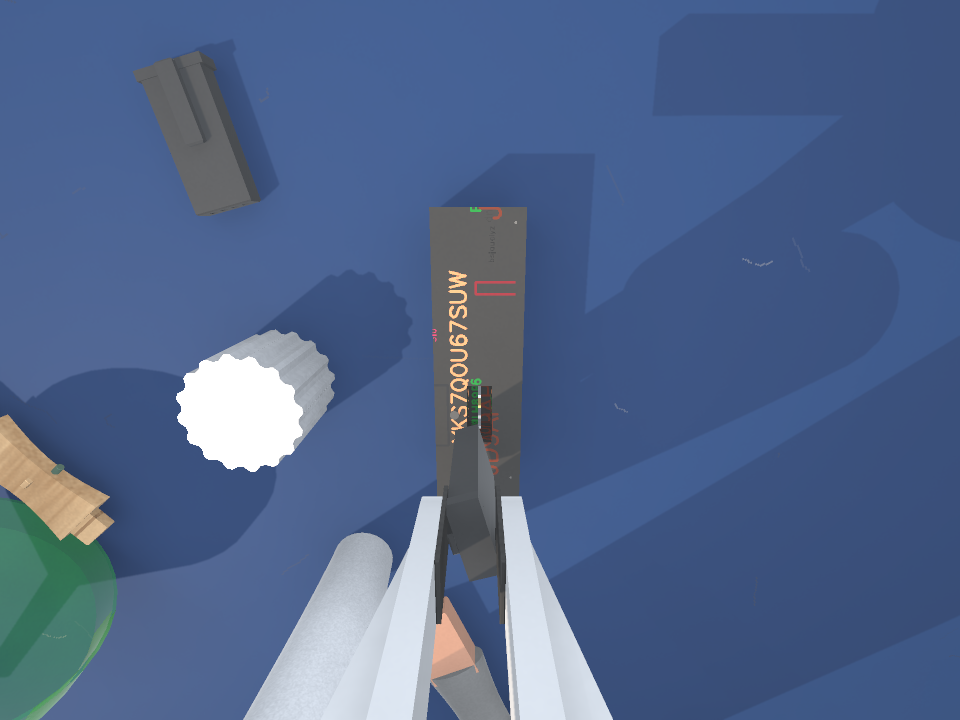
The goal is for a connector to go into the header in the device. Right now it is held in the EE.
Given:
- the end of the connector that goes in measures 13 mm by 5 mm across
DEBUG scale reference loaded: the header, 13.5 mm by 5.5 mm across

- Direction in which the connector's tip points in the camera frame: [0.00, -0.28, 0.96]
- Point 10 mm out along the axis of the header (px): [479, 434]
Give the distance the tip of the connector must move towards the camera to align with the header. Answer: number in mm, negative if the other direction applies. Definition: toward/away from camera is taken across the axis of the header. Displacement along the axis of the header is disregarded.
+7.2
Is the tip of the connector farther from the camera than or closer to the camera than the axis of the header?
Farther
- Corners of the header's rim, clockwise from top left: [466, 385], [492, 385], [491, 442], [467, 442]
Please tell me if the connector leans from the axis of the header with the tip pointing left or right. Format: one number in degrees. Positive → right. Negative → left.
0
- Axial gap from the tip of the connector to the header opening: 4.3 mm
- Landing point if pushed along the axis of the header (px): [475, 444]
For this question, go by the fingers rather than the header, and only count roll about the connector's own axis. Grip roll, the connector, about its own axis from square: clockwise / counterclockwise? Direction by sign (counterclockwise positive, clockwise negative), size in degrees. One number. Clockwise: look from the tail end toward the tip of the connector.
+16
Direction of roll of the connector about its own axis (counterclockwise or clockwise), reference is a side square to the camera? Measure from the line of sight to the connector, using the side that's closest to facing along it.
Counterclockwise
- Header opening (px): [479, 414]
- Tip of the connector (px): [475, 453]
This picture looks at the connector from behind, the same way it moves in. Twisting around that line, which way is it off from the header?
Counterclockwise.
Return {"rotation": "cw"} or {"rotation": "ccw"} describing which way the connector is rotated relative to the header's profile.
{"rotation": "ccw"}
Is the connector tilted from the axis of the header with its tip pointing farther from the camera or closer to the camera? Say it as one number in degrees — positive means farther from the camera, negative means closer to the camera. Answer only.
0
